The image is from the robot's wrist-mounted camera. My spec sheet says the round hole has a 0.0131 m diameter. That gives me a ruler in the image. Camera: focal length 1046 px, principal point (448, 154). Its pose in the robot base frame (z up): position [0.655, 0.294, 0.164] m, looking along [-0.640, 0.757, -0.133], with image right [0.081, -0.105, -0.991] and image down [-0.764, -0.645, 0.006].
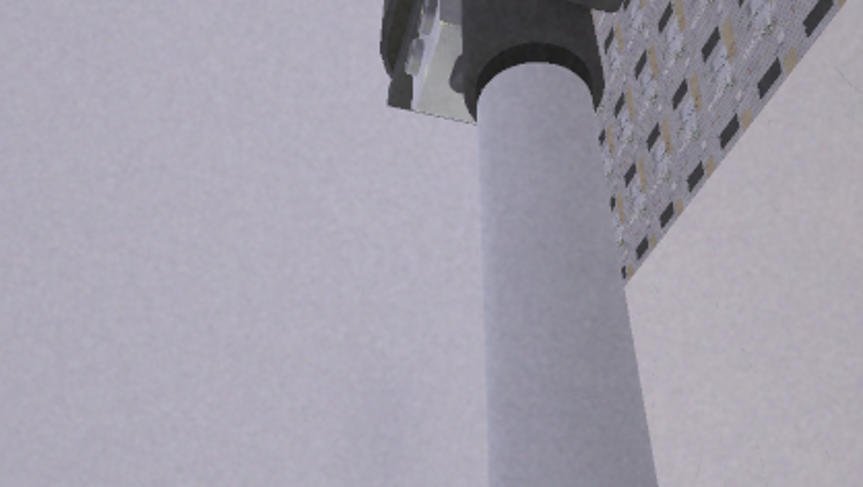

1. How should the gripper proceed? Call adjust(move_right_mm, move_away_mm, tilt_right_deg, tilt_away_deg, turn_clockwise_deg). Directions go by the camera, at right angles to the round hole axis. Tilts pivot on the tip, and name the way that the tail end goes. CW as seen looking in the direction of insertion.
adjust(0.1, 0.0, 0, 0, 0)
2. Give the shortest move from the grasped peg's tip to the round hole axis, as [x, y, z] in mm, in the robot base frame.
[0.1, 0.0, -0.1]
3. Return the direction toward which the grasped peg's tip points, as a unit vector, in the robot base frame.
[0.01, 0.99, -0.11]
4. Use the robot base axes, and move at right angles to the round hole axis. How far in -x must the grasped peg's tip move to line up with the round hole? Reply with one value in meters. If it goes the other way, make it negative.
-0.0001
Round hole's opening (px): (533, 91)
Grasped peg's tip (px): (534, 109)
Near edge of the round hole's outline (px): (528, 42)
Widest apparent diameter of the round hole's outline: 118 px
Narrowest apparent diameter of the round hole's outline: 94 px
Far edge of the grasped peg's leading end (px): (539, 153)
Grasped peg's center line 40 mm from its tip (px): (565, 417)
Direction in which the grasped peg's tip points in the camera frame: [0.00, -0.65, 0.76]
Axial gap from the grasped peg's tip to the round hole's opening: 0.0033 m
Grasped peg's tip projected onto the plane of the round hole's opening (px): (532, 91)
